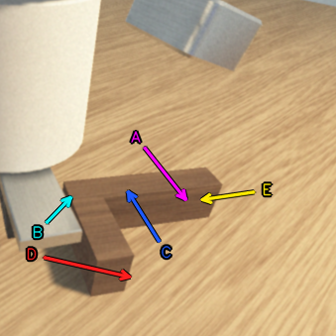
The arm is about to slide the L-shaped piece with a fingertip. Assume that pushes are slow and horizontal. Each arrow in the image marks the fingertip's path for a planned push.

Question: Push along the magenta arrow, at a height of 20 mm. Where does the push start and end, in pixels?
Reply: From [144, 147] to [185, 199]

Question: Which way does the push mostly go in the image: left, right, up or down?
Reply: down

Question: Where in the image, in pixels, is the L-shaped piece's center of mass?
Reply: [128, 212]

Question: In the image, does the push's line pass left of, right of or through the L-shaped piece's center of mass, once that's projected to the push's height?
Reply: Right of it

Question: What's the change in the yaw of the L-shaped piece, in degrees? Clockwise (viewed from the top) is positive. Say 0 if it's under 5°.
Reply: 22
